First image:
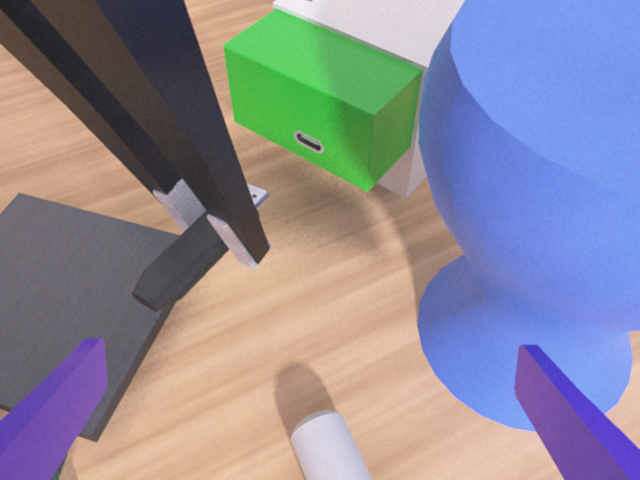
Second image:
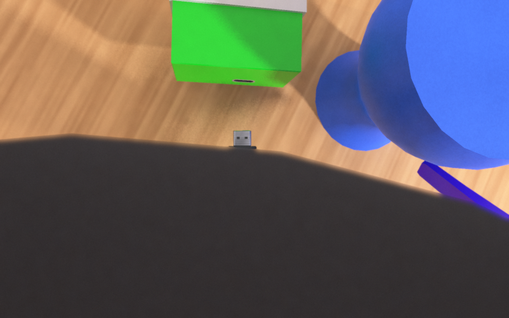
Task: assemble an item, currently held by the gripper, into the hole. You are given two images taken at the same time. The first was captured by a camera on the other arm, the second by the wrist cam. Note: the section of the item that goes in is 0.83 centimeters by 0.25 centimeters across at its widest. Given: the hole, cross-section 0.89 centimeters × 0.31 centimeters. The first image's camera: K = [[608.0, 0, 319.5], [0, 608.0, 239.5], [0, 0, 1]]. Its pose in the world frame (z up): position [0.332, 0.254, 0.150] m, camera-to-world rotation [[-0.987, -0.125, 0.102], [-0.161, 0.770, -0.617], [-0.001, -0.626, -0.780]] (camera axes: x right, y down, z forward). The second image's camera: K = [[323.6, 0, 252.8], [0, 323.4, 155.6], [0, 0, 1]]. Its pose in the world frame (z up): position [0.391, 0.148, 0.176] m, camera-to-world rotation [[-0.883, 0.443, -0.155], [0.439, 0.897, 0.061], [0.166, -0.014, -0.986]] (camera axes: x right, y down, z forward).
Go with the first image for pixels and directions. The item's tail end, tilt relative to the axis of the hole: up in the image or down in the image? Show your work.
Tip at (258, 189)
30 mm back along its center line: (182, 264)
If it were straight, that would be at (178, 260)
The difference has a component of 5.4 px down in the image
At about 4.08 px/mm, that's 5.4 / 4.08 = 1.3 mm
Its tail end leans asin(1.3 / 30) = 2° that way, so its tip points up in the image
=> down
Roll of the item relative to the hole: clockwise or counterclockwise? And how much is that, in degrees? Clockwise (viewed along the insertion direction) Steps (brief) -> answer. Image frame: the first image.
Across its tip, its midline runs from (246, 185) to (269, 194)
Matched to the hole, that would run from (246, 183) to (270, 196)
So it's rolled about 10° counterclockwise
=> counterclockwise, 10°
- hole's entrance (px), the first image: (308, 141)
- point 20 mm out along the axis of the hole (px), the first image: (263, 181)
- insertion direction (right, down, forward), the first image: [0.60, -0.62, 0.50]
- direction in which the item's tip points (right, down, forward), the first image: [0.58, -0.66, 0.48]
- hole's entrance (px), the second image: (243, 80)
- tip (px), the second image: (242, 130)
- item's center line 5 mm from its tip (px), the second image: (242, 141)
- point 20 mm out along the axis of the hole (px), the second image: (242, 124)
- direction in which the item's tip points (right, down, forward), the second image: [0.00, -1.00, -0.02]
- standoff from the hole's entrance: 22.5 mm
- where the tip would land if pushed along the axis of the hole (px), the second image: (243, 81)
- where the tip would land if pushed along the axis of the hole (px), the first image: (308, 144)
